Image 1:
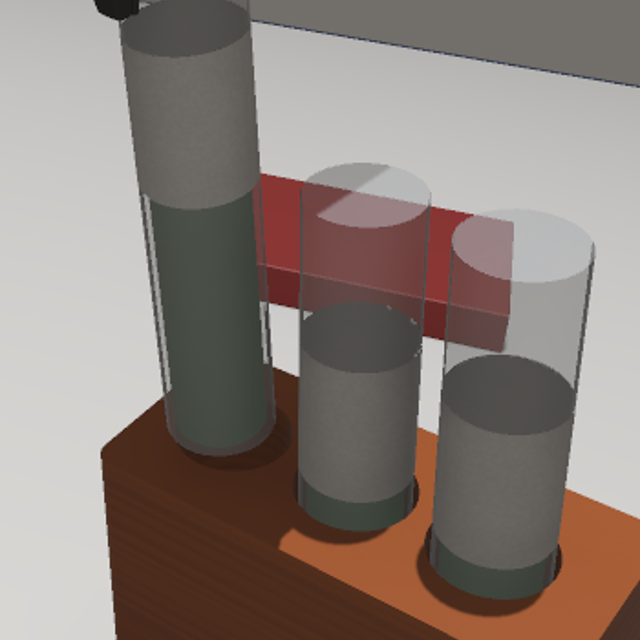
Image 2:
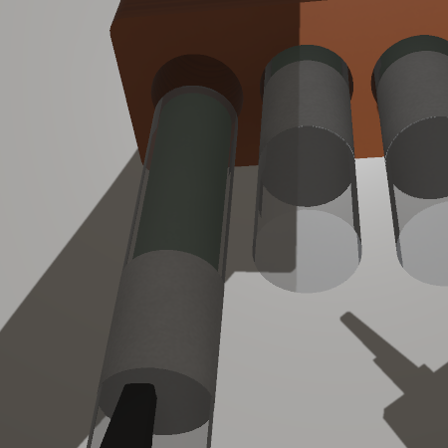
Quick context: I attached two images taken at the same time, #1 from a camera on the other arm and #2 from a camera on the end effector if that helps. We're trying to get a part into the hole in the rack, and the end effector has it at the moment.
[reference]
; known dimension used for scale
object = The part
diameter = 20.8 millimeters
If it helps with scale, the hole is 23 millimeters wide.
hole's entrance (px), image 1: (233, 431)
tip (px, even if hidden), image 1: (221, 421)
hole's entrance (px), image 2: (197, 96)
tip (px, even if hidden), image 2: (196, 119)
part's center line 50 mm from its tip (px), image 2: (175, 263)
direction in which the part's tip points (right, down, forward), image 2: [0.03, -0.74, 0.67]
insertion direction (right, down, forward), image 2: [0.04, -0.69, 0.72]
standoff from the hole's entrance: 4.7 mm
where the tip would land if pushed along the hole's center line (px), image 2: (198, 109)
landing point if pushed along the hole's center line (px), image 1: (221, 440)
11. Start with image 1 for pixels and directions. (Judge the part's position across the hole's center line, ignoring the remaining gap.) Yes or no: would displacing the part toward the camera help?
No
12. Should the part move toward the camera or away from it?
away
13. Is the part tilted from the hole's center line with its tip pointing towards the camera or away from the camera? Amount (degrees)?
away, 3.5 degrees
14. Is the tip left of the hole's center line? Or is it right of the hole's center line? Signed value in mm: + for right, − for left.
-2.3
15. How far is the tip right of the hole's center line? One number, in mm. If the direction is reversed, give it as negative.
-2.3
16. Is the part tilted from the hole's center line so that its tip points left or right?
right
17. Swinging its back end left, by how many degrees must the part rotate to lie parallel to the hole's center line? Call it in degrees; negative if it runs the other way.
-2.7
